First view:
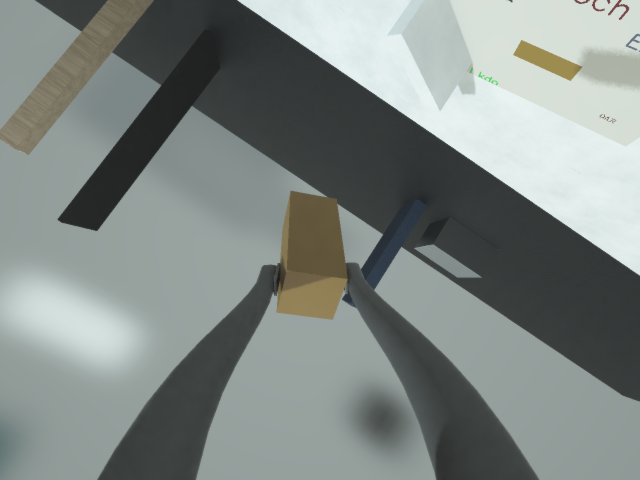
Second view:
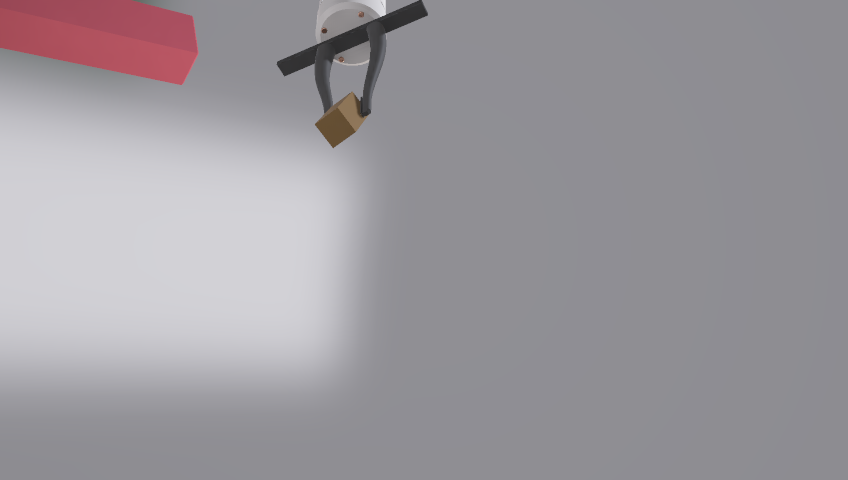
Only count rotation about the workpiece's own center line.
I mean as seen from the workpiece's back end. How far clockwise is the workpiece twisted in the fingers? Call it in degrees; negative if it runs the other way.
13
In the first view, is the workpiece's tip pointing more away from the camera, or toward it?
Away
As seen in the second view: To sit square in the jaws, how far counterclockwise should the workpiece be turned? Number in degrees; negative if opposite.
-13
